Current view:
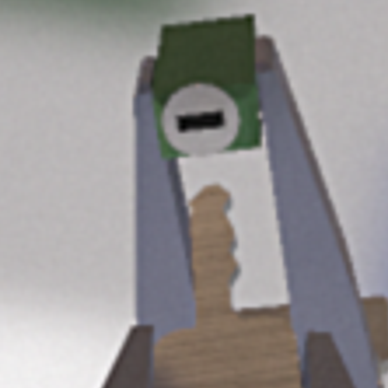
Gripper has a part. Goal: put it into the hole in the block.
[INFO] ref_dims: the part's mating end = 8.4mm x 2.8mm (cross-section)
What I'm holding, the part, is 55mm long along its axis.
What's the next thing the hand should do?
Swing the part's tail end 5° left and 18° toward the camera, pivoting on its tip. Twist it 4° clockwise, as seen from its tail end. Move the part 3 mm left and 4 mm toward the camera. Then guide it straight in.
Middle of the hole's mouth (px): [200, 121]
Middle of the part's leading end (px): [213, 189]
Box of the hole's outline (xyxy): [175, 109, 225, 132]
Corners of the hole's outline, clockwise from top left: [175, 115], [223, 109], [225, 127], [178, 132]
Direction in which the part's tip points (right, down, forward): [-0.03, -0.88, 0.47]
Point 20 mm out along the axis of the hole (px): [197, 173]
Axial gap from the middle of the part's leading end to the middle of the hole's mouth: 18 mm
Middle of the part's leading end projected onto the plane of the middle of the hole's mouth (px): [215, 142]
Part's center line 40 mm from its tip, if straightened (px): [207, 320]
